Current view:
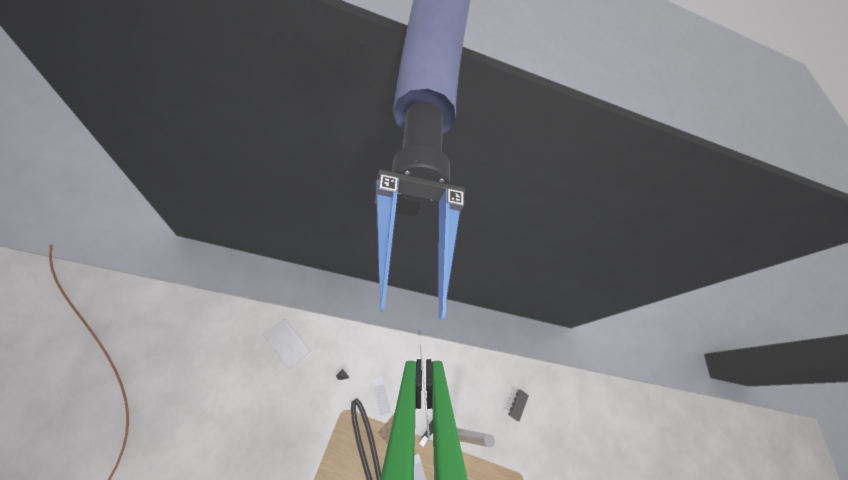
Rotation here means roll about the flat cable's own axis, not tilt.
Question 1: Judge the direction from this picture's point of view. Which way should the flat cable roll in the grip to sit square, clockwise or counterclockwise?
clockwise
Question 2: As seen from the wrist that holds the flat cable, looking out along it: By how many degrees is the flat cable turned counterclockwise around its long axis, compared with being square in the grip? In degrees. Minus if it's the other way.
4.3
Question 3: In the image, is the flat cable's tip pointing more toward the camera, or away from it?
away
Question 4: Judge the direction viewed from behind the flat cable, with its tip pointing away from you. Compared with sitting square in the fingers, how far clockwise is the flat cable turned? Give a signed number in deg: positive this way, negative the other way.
-4.3
